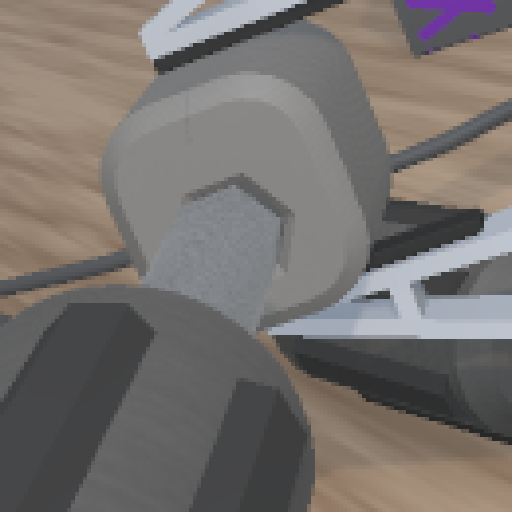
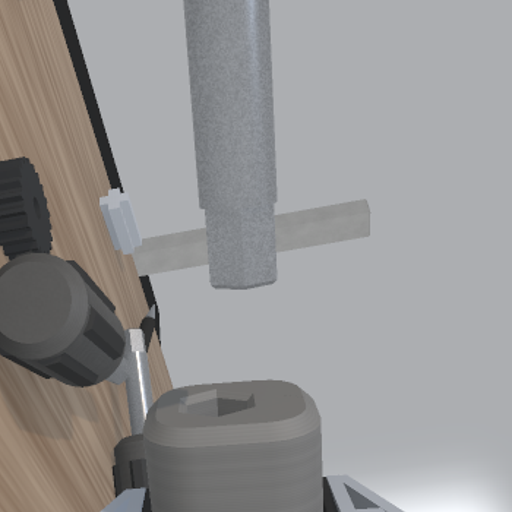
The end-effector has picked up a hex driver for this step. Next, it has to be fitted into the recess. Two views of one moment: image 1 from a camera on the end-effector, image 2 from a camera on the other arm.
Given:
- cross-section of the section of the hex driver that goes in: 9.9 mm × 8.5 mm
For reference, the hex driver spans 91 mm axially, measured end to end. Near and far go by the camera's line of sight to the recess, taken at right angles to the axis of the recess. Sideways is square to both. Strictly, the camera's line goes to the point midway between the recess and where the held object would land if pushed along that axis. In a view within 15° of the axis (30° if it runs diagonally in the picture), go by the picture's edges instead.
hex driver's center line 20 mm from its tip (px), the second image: (233, 119)
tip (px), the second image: (243, 283)
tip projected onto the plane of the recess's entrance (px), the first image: (261, 174)
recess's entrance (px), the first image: (234, 235)

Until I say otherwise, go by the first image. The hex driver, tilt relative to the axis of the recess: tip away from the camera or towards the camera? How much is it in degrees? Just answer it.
1° away
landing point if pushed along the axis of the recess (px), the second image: (250, 410)
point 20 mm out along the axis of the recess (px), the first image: (196, 310)
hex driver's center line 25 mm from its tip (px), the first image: (181, 341)
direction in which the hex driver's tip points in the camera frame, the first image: [0.28, -0.39, 0.88]
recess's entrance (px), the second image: (216, 402)

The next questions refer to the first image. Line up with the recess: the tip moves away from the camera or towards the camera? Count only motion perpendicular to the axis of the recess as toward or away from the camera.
away

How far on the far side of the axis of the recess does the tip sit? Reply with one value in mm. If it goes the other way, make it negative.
-6.7
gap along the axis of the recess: 17.8 mm
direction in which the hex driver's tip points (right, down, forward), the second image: [0.08, 0.93, 0.37]
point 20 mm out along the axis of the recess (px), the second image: (205, 263)
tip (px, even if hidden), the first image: (229, 236)
